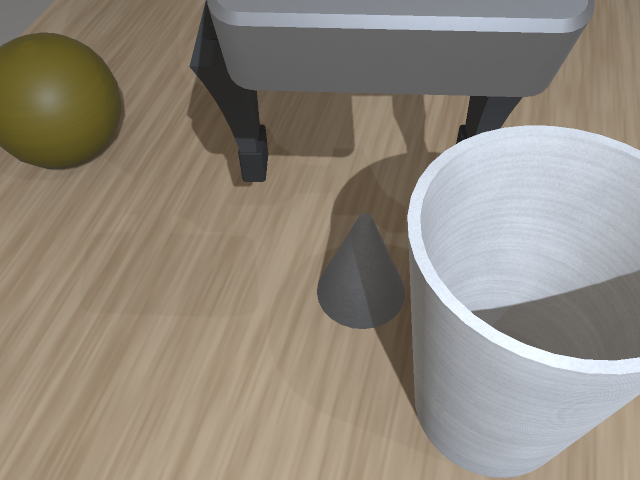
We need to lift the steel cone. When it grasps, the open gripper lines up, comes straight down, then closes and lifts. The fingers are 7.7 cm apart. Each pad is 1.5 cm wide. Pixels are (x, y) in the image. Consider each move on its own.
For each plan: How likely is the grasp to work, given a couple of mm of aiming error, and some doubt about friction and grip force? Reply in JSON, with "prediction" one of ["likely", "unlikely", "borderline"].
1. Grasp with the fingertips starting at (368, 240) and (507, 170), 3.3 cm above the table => {"prediction": "unlikely"}
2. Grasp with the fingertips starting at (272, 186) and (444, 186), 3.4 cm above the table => {"prediction": "unlikely"}
